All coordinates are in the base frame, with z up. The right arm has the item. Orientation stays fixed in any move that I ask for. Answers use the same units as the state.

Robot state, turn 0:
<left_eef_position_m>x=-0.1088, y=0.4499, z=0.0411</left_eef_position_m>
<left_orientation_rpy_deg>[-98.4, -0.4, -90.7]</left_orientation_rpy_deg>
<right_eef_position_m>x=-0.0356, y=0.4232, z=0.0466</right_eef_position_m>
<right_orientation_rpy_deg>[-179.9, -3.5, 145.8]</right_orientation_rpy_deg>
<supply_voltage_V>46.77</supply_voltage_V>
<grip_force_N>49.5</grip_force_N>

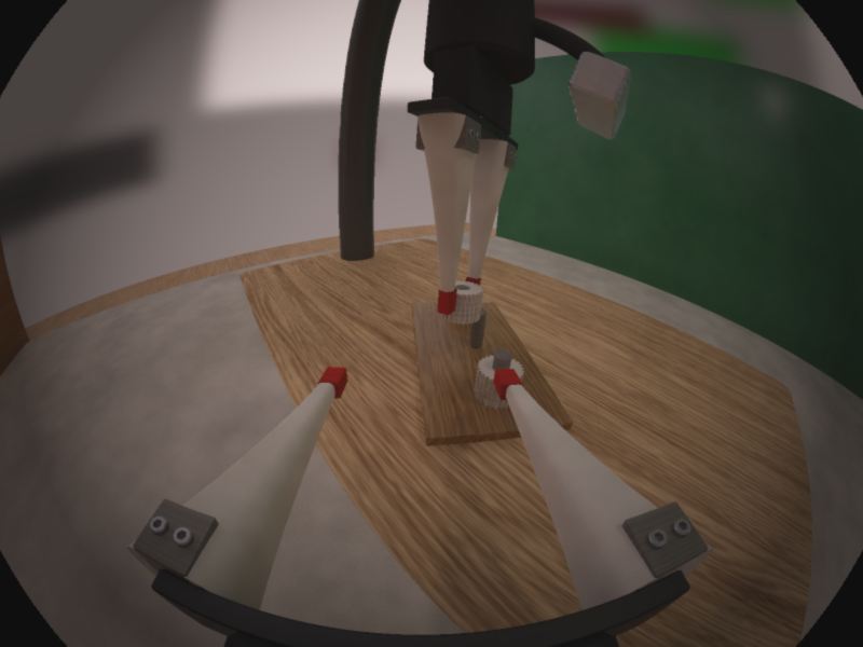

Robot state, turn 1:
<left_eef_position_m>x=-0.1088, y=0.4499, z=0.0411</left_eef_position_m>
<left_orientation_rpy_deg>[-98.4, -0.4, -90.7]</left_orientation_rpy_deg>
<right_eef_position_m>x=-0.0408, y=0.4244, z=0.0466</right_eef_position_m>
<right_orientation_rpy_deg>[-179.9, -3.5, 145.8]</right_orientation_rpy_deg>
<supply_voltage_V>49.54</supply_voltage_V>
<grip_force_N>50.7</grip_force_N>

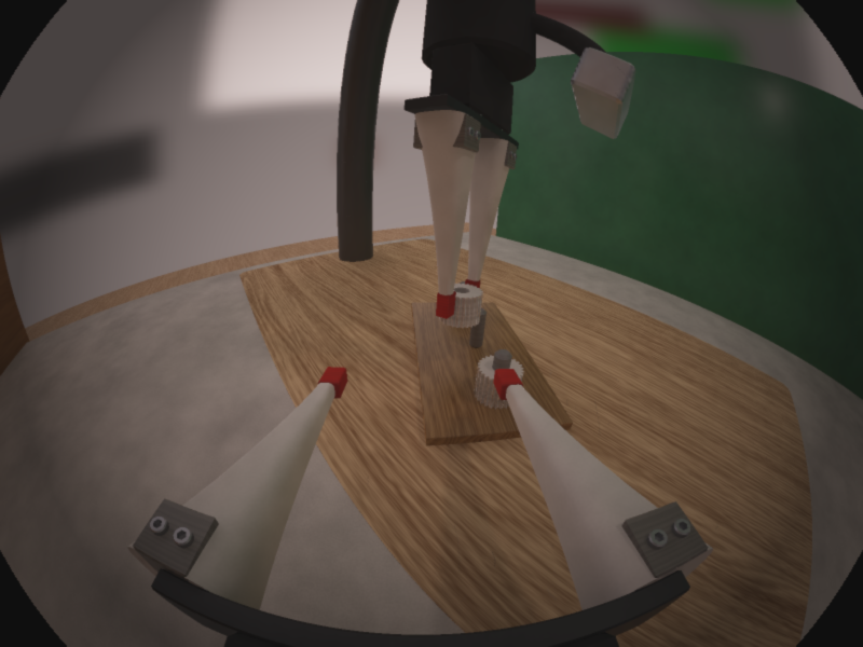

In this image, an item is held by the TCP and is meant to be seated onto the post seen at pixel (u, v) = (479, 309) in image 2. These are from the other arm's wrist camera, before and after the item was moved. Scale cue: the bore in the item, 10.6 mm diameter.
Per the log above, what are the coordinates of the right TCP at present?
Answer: x=-0.0408, y=0.4244, z=0.0466
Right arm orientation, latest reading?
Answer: [-179.9, -3.5, 145.8]
